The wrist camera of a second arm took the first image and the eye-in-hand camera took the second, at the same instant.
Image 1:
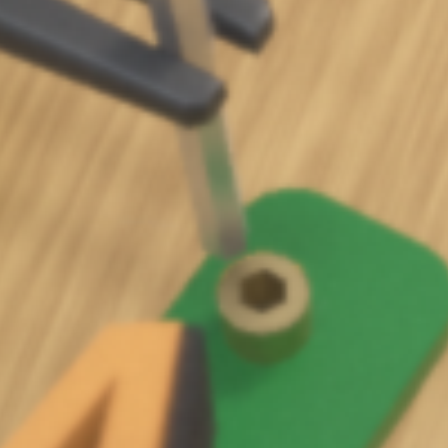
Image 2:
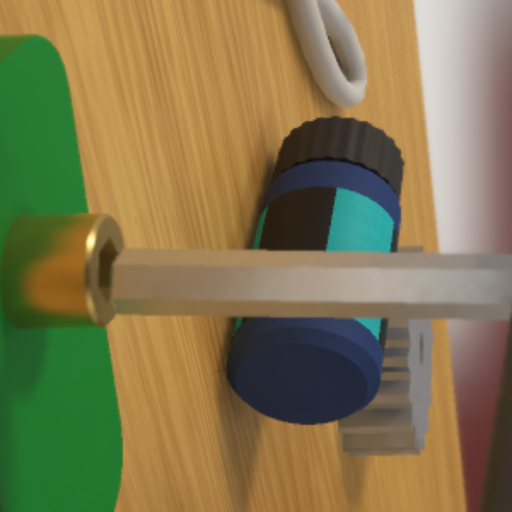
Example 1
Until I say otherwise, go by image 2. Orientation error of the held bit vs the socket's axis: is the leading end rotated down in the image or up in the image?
up

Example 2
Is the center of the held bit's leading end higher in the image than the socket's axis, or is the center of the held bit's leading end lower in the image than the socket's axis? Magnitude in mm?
1.2 mm lower

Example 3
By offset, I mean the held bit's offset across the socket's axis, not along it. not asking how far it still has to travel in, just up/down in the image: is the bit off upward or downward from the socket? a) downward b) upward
a

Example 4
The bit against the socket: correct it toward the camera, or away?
away
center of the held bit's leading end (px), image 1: (225, 240)
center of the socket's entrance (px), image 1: (263, 291)
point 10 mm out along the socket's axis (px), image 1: (257, 250)
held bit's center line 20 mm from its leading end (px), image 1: (208, 157)
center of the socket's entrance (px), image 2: (108, 269)
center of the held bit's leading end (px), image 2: (117, 281)
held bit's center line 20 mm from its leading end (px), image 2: (318, 284)
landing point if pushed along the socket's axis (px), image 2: (83, 282)
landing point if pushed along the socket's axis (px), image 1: (227, 254)
